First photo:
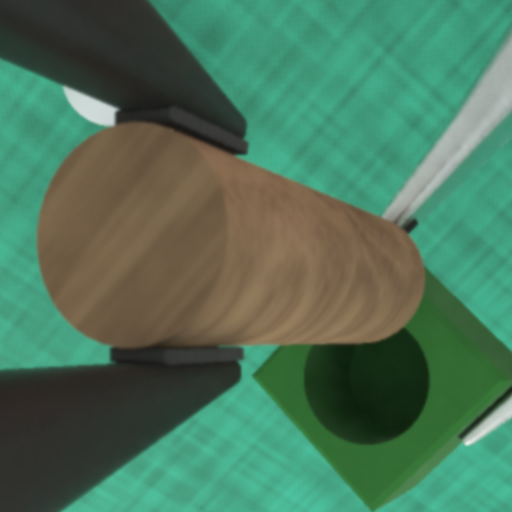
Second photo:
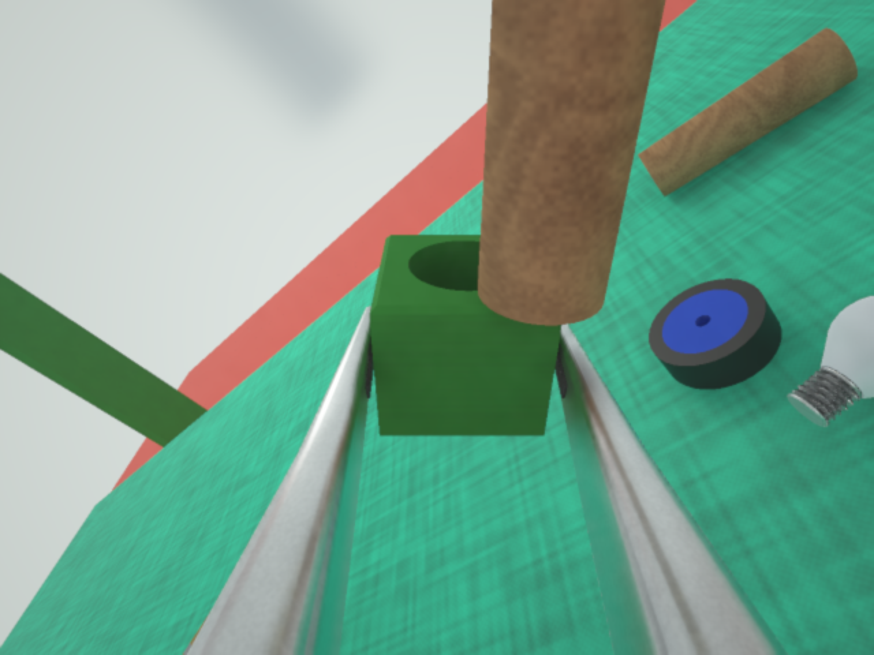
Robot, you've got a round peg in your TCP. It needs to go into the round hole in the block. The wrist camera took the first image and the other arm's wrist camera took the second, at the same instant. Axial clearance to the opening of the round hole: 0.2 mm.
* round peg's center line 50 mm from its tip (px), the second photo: (567, 72)

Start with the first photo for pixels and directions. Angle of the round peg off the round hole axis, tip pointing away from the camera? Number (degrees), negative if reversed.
0

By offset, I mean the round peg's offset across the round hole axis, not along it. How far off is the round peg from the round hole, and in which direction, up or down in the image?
24.7 mm up

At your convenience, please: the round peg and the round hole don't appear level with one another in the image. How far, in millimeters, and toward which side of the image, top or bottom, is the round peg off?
Toward the top, 24.7 mm
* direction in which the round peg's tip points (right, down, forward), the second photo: [0.00, 0.84, 0.54]
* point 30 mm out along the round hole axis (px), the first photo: (321, 385)
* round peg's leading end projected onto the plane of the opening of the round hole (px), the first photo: (362, 279)
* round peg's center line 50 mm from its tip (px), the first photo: (282, 264)
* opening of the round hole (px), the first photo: (364, 379)
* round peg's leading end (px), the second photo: (539, 292)
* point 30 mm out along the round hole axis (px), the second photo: (469, 154)
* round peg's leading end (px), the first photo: (362, 279)

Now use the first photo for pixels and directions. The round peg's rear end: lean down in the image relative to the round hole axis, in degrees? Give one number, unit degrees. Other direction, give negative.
0

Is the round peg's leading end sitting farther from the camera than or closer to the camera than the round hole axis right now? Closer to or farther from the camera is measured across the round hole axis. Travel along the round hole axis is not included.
farther

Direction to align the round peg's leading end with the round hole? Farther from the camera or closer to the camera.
closer
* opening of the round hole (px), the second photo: (465, 263)
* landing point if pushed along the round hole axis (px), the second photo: (539, 292)

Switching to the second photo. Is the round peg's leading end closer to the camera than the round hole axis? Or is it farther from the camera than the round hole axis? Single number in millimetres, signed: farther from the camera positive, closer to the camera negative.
-14.4

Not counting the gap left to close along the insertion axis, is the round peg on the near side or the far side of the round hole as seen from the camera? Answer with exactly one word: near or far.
near
